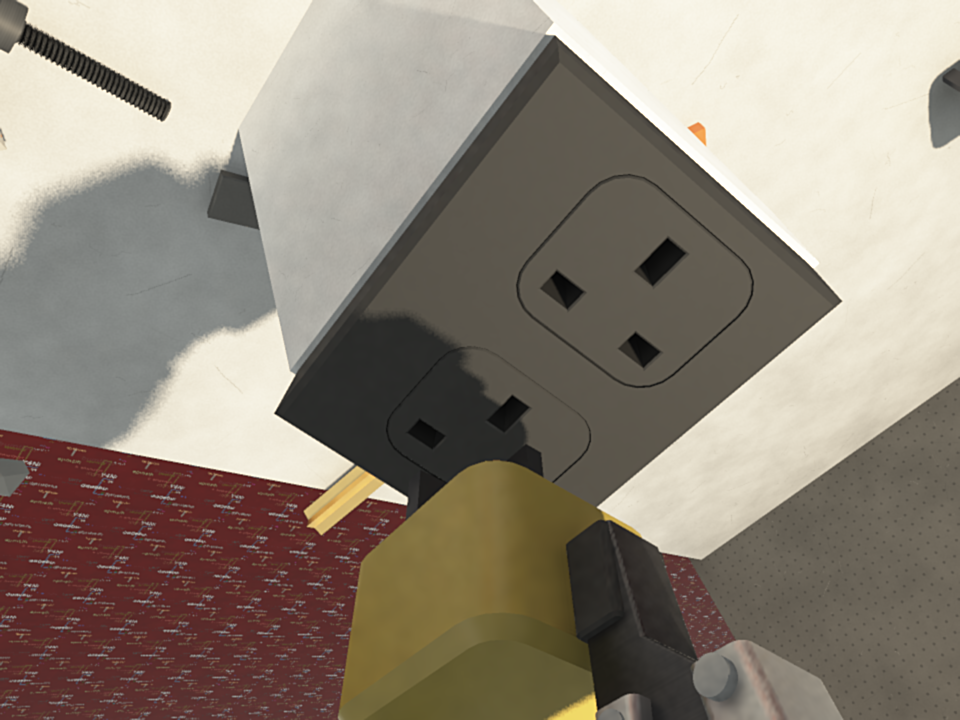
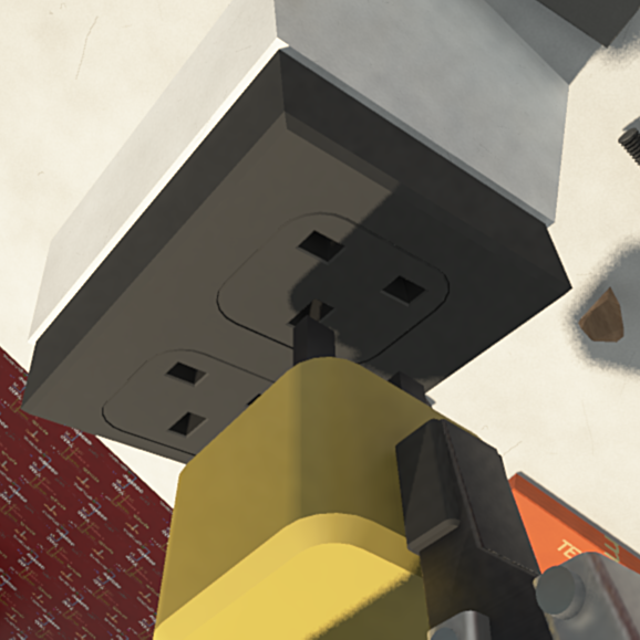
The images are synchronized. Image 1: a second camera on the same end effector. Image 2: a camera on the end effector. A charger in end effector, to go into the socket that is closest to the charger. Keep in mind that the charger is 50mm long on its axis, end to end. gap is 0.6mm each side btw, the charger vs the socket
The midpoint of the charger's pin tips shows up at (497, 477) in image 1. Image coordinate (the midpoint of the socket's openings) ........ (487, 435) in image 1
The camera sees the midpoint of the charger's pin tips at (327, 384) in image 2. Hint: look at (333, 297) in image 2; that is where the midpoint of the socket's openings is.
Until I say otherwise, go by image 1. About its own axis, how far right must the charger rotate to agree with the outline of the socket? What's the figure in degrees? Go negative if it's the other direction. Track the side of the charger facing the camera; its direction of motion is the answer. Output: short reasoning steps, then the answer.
Across its tip, its midline runs from (442, 447) to (548, 504)
Matched to the socket, that would run from (442, 447) to (548, 504)
So it's rolled about 0°
=> 0

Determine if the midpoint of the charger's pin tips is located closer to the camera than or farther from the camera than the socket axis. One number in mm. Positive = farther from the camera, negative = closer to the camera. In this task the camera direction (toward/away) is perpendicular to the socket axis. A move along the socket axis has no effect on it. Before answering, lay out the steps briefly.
Image 1: tip at (497, 477), socket at (487, 435)
Image 2: tip at (327, 384), socket at (333, 297)
Let g be the gap along the axis, d the offset away from image 1's camera, and s the offset to the right in image 1
s ≈ 2.8 mm
In image 1 it looks 8.4 mm out along the axis: 0.58 g + 0.81 d - 0.01 s = 8.4
In image 2 it looks 16.4 mm out along the axis: 0.74 g - 0.66 d - 0.11 s = 16.4
Solving: g = 19.4 mm, d = -3.5 mm
=> -3.5

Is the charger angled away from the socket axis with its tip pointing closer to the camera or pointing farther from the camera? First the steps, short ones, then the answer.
If it were straight, the charger would be seen about 39° from end-on
It's seen about 48° from end-on
Its back end leans 48 - 39 = 9° farther from the camera, so its tip points closer to the camera
=> closer

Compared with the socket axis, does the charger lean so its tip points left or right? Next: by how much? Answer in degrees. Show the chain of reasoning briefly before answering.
Tip at (497, 477)
30 mm back along its center line: (501, 605)
If it were straight, that would be at (489, 588)
The difference has a component of 12.8 px right
At about 5.78 px/mm, that's 12.8 / 5.78 = 2.2 mm
Its back end leans asin(2.2 / 30) = 4° that way, so its tip points left
=> 4 degrees left
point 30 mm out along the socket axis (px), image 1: (479, 524)
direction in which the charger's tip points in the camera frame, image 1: [0.00, -0.63, 0.78]
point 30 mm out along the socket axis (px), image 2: (350, 421)
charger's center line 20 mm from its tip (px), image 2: (330, 469)
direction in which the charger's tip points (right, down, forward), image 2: [0.00, -0.58, 0.81]
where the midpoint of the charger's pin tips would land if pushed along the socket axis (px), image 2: (319, 308)
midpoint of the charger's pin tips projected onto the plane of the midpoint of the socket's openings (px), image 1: (500, 424)

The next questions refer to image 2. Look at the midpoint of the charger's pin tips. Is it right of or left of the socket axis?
left

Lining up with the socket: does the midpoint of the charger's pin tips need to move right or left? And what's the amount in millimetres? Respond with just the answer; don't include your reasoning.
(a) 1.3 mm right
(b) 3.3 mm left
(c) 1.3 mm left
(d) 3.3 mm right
d
